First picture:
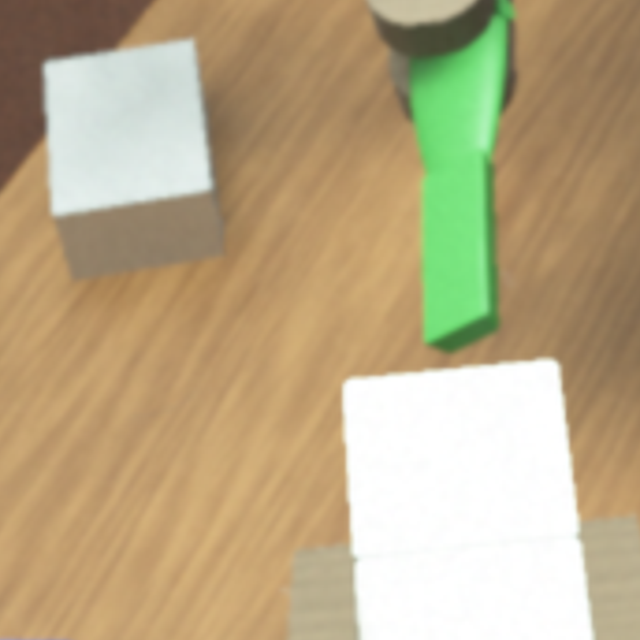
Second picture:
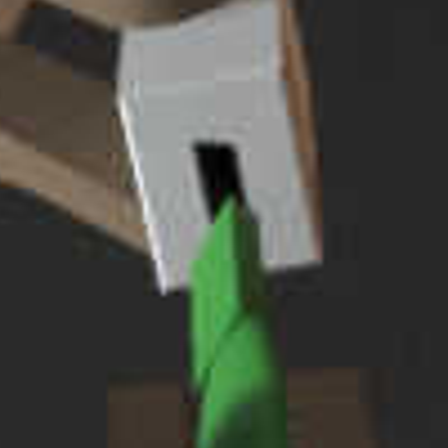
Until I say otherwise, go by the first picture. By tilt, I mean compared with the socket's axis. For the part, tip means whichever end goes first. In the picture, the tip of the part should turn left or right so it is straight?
right

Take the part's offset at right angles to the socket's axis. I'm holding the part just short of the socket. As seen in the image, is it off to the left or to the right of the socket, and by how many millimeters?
To the right, 1 mm
